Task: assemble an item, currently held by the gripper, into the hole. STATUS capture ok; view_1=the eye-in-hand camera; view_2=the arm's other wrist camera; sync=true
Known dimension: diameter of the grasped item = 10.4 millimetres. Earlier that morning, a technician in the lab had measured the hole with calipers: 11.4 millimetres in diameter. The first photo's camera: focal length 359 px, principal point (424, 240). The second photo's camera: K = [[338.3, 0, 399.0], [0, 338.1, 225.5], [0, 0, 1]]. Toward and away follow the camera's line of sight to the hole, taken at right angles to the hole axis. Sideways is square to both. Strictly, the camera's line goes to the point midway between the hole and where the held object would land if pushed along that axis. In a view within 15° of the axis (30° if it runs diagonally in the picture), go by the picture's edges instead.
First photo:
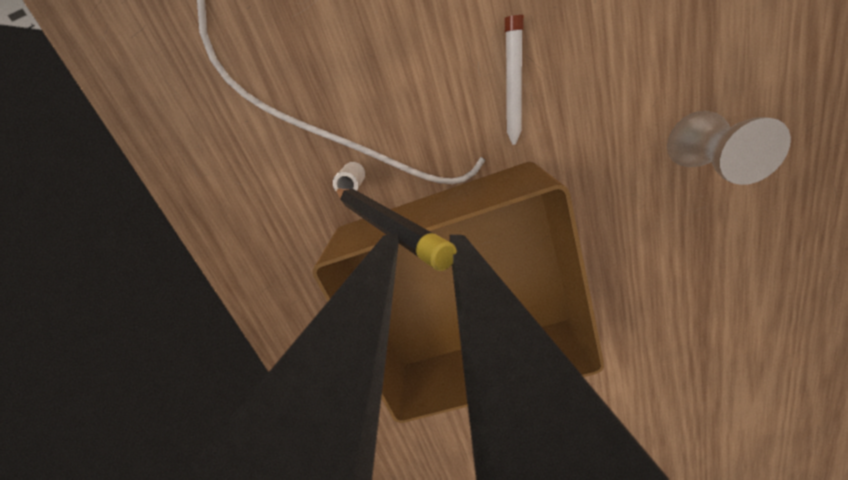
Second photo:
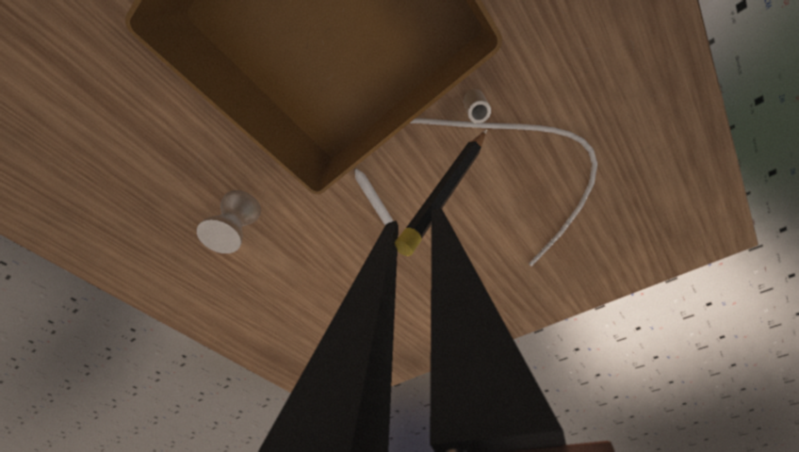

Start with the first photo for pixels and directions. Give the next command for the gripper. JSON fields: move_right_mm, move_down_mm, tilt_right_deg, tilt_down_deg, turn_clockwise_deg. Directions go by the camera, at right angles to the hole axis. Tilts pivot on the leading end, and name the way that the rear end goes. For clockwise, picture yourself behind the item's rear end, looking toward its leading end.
{"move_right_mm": 0.0, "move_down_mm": 3.8, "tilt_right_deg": -31, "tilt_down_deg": 2, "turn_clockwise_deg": 0}
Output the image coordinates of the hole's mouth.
(345, 184)
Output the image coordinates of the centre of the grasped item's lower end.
(336, 189)
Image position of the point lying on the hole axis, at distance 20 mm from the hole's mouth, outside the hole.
(338, 193)
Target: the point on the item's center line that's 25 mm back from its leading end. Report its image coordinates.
(351, 198)
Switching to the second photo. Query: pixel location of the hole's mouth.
(479, 112)
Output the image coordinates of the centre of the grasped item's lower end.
(486, 129)
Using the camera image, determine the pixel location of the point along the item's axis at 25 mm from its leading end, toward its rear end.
(471, 150)
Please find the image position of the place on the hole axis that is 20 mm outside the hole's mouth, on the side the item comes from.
(484, 122)
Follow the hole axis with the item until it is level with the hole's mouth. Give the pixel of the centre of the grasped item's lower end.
(480, 117)
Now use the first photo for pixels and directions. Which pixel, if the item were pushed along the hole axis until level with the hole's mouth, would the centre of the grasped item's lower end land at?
(344, 178)
